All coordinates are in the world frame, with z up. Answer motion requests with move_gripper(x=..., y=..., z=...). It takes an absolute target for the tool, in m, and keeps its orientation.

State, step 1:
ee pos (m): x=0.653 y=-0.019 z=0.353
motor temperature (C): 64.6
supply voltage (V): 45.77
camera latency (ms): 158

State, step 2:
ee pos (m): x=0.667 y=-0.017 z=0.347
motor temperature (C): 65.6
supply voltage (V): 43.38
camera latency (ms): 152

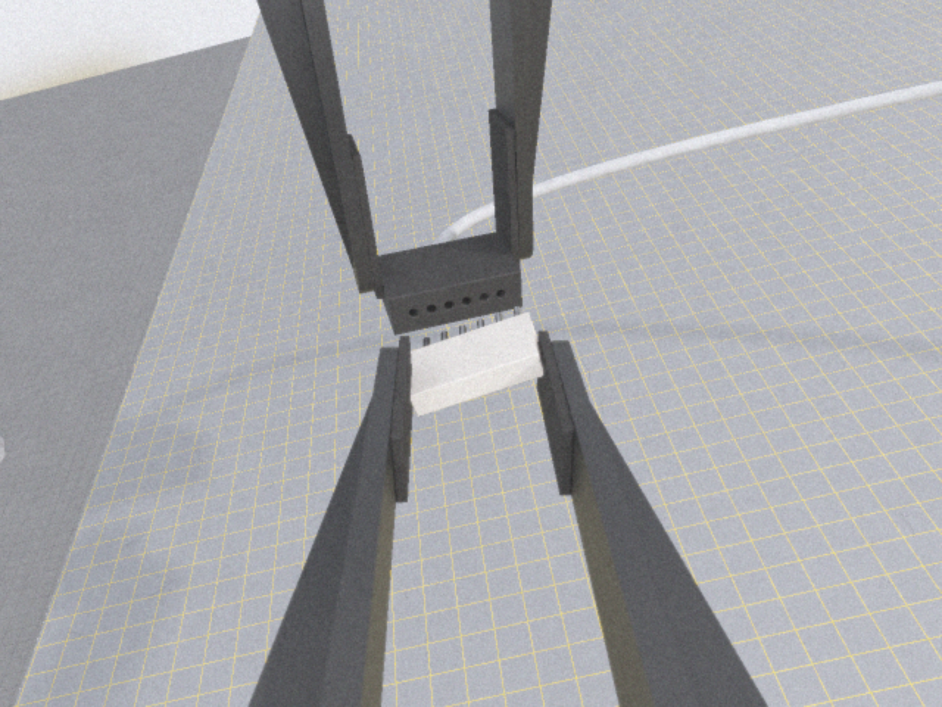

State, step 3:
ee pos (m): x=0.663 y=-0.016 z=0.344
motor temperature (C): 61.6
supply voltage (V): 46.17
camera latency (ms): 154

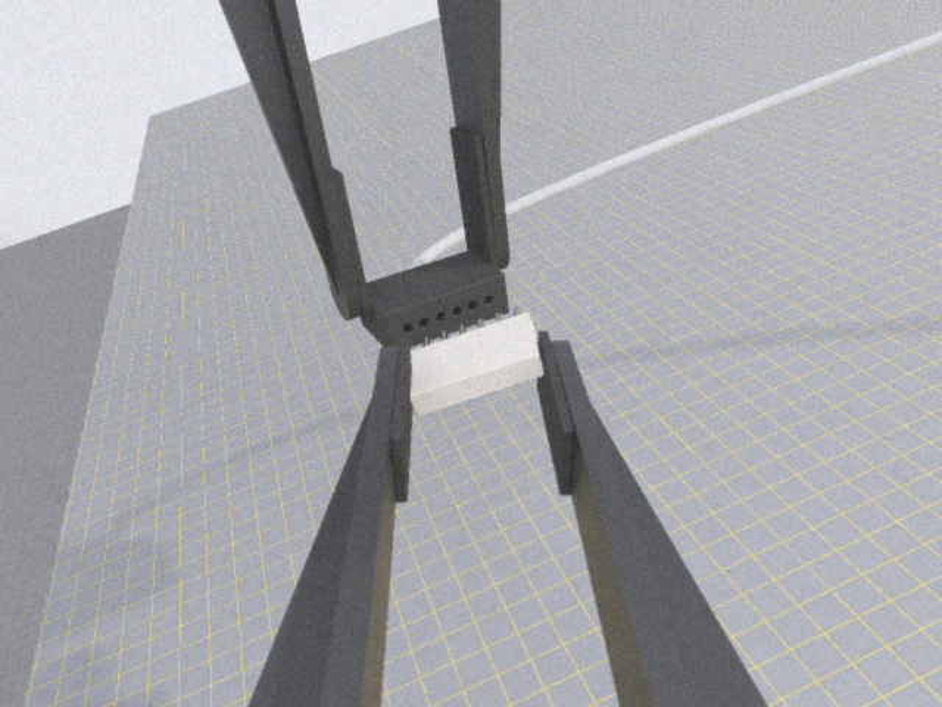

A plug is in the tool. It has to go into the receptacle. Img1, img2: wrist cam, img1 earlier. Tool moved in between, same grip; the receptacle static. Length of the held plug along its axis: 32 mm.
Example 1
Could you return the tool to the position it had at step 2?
move_gripper(x=0.667, y=-0.017, z=0.347)
